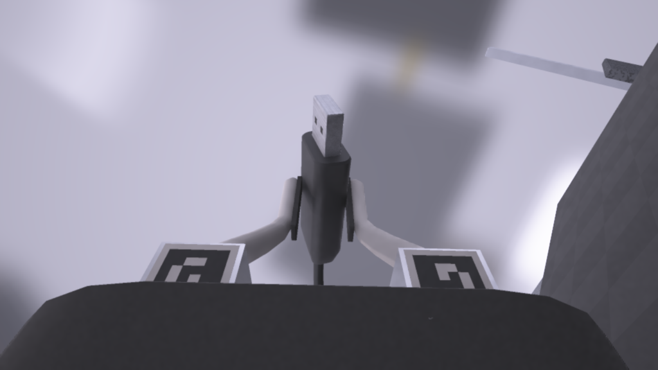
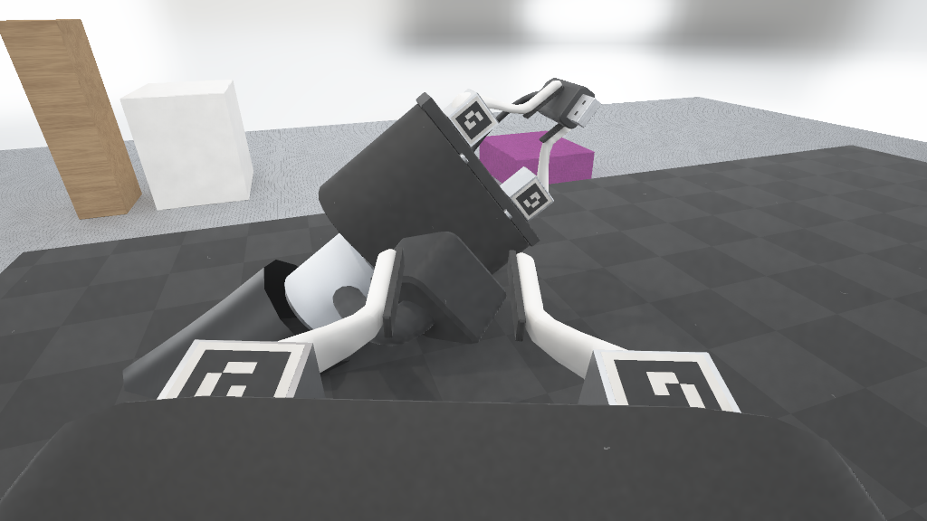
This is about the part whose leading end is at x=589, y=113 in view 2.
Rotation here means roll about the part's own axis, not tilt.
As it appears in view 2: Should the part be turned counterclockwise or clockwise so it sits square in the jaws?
Clockwise

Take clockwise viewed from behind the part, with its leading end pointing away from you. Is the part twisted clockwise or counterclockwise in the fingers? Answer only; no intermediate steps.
Clockwise

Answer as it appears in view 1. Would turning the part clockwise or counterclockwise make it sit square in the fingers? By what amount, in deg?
17.9° clockwise
